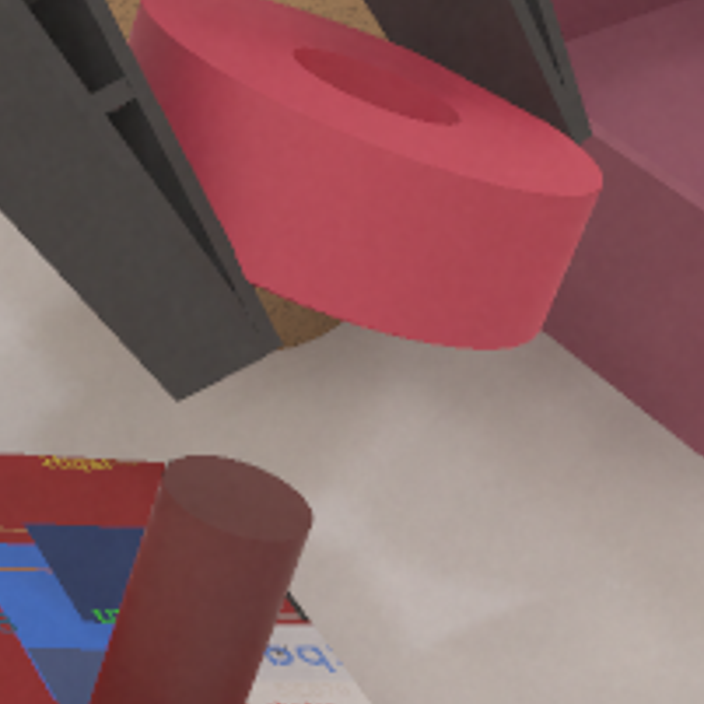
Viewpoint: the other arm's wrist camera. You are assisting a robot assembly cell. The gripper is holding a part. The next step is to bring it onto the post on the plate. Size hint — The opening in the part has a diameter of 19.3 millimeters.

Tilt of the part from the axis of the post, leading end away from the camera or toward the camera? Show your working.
If it were straight, the part would be seen about 70° from end-on
It's seen about 75° from end-on
Its rear end leans 75 - 70 = 5° away from the camera, so its leading end points toward the camera
Answer: Toward
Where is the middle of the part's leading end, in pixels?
(320, 238)
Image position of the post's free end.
(238, 497)
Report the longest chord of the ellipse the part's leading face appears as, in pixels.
478
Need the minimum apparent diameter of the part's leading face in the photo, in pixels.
127
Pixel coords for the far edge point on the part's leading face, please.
(338, 183)
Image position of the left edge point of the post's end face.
(164, 470)
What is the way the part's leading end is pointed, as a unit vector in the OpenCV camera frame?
[-0.36, 0.80, 0.48]
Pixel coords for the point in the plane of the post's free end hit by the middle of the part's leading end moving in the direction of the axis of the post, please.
(230, 500)
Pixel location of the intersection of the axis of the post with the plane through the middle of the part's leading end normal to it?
(328, 236)
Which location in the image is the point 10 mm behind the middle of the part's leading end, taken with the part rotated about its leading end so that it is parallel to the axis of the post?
(349, 154)
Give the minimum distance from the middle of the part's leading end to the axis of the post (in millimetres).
1.8
